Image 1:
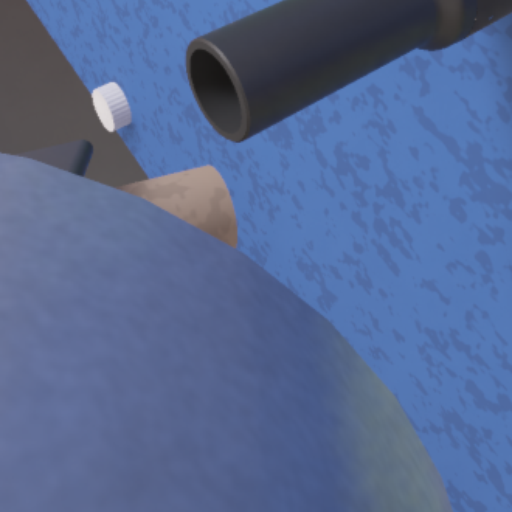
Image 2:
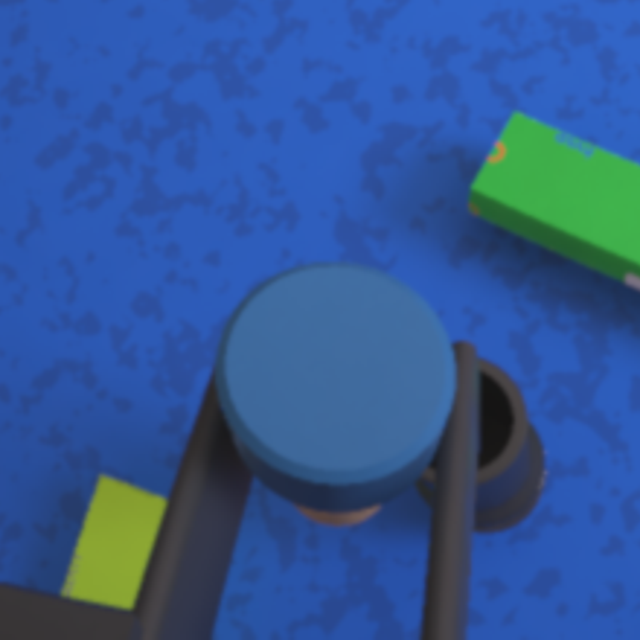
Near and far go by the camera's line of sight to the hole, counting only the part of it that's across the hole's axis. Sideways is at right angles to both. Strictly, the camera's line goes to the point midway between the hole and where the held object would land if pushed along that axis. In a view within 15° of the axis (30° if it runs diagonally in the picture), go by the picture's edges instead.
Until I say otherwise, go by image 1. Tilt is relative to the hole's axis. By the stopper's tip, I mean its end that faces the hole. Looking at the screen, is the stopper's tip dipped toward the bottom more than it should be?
Yes

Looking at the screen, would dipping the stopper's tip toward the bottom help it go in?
No

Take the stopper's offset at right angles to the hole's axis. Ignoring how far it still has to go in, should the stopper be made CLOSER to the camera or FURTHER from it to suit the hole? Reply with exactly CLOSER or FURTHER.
FURTHER

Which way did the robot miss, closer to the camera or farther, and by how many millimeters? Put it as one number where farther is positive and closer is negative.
-2.0 mm

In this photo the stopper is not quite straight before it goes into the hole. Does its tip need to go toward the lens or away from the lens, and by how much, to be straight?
Away from the lens, 2°

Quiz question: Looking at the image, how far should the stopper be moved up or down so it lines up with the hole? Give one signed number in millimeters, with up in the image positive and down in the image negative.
+16.7 mm

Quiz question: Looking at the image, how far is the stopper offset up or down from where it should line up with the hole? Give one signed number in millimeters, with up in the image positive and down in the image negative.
-16.7 mm

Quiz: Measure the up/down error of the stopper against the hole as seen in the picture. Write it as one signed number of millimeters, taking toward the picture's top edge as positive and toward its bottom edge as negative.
-16.7 mm
